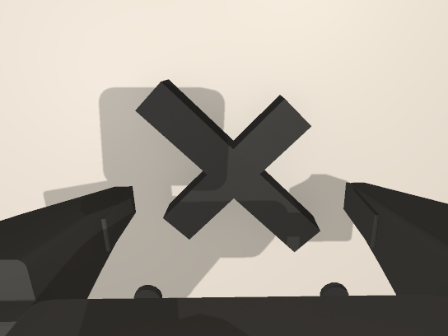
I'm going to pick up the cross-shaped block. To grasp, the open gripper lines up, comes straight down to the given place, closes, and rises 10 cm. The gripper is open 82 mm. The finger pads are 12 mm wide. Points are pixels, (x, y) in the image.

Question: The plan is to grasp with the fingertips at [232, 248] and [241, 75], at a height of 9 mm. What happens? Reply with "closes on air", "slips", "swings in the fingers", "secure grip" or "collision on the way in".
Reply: secure grip
